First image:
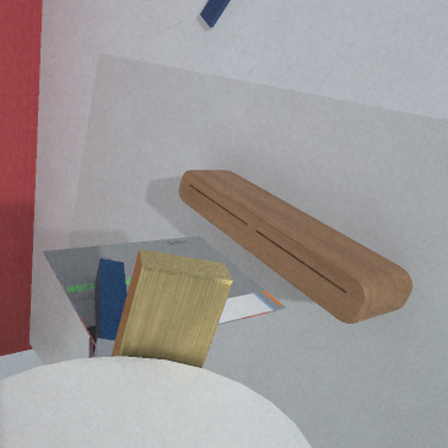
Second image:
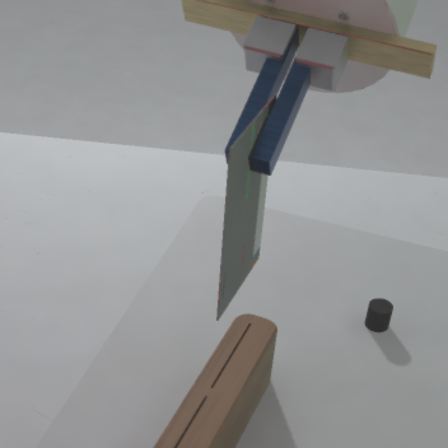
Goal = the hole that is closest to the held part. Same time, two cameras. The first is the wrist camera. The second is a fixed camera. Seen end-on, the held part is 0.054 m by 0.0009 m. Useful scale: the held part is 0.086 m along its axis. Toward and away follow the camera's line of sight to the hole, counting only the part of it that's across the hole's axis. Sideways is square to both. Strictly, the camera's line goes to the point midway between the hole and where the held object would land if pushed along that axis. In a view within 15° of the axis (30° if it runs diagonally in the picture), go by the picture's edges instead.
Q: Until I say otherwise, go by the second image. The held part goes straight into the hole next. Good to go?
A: Yes. It's lined up and straight, so slide it straight in.
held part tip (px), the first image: (237, 268)
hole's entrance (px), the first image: (296, 258)
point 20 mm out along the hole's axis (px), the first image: (269, 262)
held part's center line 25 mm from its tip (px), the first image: (196, 274)
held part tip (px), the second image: (238, 288)
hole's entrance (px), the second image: (231, 354)
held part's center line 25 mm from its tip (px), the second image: (242, 244)
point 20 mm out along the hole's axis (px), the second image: (234, 323)
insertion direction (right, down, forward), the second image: [-0.09, 0.72, 0.68]
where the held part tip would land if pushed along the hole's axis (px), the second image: (232, 354)
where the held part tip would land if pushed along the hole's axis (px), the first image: (296, 258)
